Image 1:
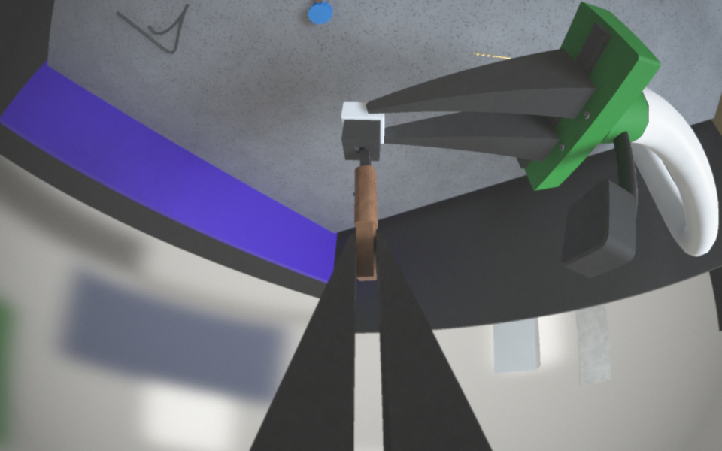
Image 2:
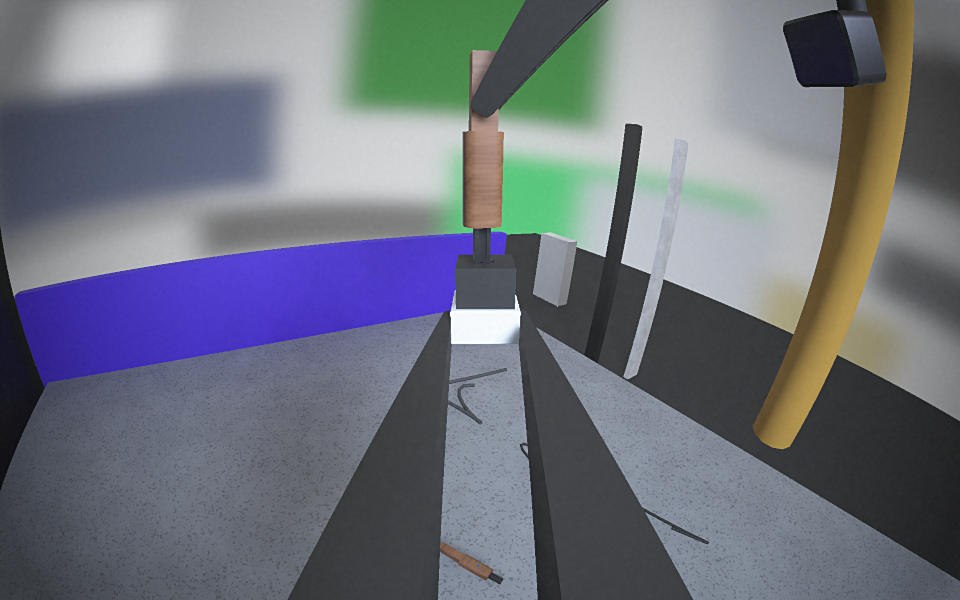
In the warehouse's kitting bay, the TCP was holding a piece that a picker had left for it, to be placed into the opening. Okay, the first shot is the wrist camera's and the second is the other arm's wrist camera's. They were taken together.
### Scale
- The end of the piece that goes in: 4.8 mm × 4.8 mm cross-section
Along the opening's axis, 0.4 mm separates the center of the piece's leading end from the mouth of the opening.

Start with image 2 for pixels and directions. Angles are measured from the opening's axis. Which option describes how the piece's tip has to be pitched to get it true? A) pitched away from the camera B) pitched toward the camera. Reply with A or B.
B
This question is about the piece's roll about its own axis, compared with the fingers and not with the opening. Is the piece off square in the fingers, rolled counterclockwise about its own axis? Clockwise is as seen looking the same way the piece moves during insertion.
yes
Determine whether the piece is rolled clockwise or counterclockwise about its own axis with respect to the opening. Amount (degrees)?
8° counterclockwise
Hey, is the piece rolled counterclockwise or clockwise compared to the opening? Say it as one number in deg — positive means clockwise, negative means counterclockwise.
-8
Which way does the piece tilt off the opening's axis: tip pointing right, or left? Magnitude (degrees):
1° left
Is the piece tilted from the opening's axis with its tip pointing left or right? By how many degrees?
1° left
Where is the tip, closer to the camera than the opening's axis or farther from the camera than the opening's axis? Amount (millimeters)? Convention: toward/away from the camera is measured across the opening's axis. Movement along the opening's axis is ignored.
2.1 mm closer
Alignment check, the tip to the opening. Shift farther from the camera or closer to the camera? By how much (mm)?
2.1 mm farther
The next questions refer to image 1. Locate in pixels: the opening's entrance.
(361, 150)
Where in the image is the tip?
(365, 152)
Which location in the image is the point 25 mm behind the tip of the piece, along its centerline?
(365, 196)
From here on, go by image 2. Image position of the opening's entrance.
(485, 261)
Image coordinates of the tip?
(481, 261)
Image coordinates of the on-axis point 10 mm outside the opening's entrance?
(485, 229)
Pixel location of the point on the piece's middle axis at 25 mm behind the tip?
(482, 180)
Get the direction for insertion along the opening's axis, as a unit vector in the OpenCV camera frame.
[0.00, 0.94, 0.34]
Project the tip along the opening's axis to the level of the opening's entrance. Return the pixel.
(481, 262)
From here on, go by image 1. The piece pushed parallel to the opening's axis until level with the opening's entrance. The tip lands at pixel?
(365, 152)
